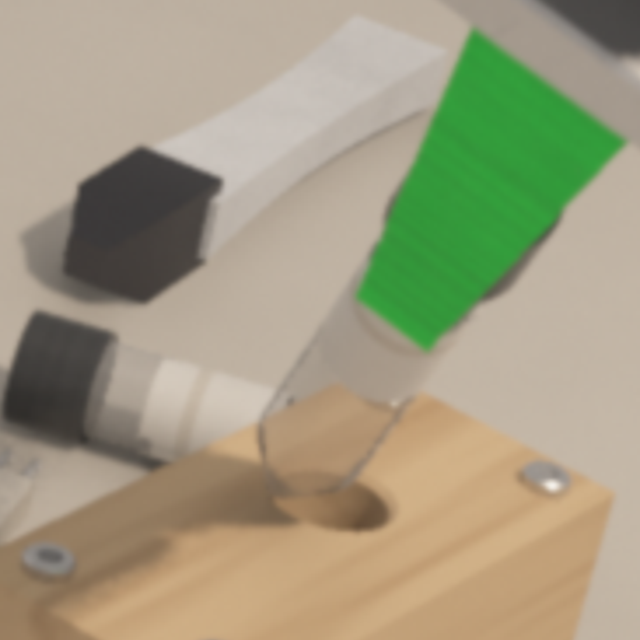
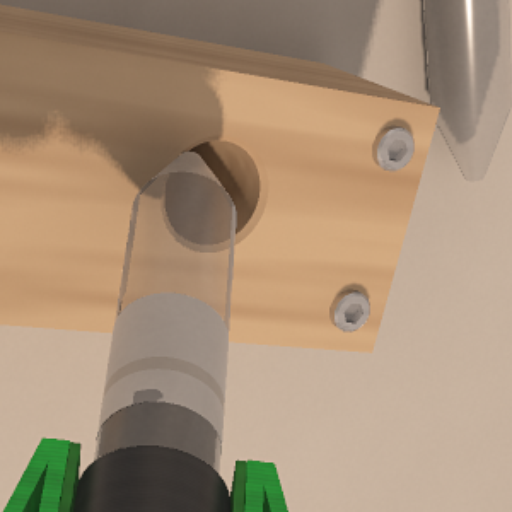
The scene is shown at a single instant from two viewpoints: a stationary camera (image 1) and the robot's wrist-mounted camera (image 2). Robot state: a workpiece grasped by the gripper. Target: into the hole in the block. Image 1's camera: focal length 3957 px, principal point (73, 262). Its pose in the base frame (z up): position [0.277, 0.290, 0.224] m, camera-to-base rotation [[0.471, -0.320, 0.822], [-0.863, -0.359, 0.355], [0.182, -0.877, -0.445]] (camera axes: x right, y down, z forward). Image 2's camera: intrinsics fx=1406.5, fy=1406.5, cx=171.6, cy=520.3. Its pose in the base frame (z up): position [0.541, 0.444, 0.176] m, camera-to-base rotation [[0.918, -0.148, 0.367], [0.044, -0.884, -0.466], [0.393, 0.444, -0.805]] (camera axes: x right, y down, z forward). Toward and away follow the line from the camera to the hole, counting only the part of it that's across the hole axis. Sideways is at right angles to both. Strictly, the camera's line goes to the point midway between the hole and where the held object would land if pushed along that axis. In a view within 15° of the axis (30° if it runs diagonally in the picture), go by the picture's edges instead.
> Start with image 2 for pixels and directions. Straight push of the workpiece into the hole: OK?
Not yet. Swing the workpiece's back end 31 degrees up in the image and 12 degrees farther from the camera, pivoting on its tip. Move the workpiece 1.7 mm down in the image and 5.5 mm farther from the camera. Then guide it straight in.
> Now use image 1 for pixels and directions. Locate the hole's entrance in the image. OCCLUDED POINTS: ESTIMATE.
(332, 496)
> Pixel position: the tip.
(280, 486)
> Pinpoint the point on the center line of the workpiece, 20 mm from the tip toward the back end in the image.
(342, 397)
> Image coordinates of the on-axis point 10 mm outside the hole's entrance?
(353, 411)
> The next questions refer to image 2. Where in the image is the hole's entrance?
(215, 195)
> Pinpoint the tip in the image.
(189, 162)
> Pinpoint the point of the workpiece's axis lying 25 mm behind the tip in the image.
(174, 303)
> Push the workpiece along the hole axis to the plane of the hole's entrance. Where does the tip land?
(186, 160)
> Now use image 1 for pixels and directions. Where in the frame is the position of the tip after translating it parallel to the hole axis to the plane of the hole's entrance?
(278, 494)
